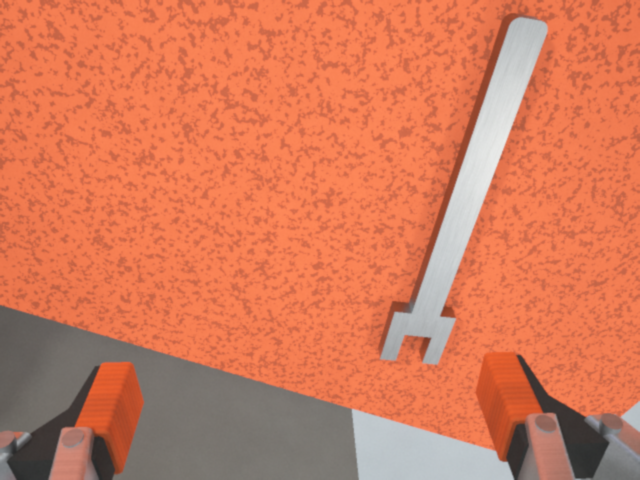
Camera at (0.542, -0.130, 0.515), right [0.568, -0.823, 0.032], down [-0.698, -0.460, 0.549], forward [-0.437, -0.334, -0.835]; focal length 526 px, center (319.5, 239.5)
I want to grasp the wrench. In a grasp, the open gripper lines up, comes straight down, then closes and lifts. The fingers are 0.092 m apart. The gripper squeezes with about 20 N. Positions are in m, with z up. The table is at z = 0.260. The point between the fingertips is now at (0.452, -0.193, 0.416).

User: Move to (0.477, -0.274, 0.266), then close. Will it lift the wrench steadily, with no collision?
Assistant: Yes

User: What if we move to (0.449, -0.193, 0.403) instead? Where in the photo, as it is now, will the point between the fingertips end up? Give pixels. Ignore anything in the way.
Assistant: (304, 349)

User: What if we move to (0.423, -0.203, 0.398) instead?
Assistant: (287, 398)

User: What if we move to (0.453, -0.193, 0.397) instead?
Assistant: (310, 327)

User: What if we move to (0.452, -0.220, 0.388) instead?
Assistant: (376, 343)
